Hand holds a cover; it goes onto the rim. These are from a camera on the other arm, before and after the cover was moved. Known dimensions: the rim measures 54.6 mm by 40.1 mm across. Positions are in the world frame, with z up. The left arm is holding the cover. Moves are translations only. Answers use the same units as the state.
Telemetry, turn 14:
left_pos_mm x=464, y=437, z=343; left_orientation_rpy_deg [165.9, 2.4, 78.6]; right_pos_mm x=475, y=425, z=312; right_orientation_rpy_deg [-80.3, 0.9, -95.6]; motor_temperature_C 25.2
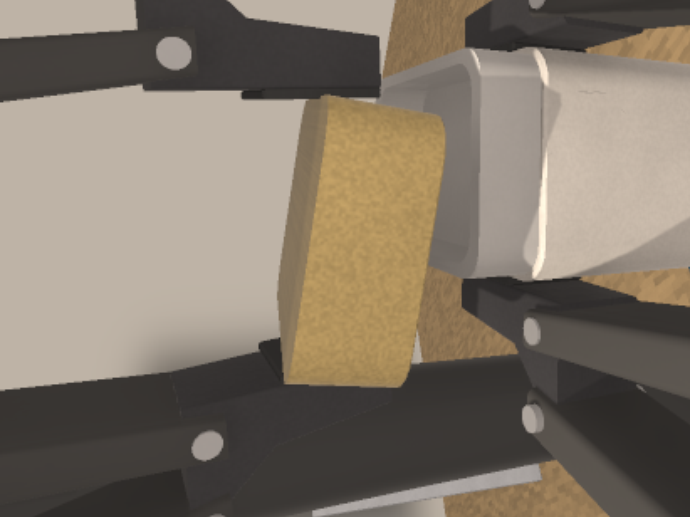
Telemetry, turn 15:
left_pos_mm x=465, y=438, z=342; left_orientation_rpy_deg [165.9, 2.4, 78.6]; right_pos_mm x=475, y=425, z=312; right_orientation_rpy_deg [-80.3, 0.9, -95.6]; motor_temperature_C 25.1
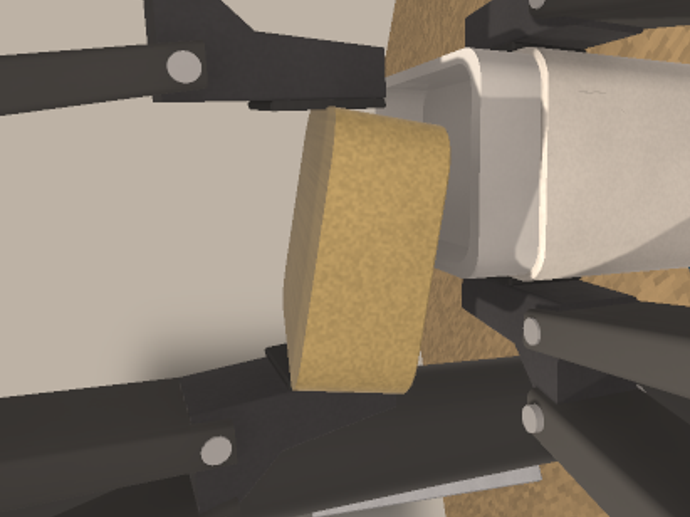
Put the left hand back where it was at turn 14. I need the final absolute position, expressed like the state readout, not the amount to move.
x=464, y=437, z=343
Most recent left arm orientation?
[165.9, 2.4, 78.6]
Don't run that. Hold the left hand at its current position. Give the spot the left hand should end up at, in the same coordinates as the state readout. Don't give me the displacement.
x=465, y=438, z=342
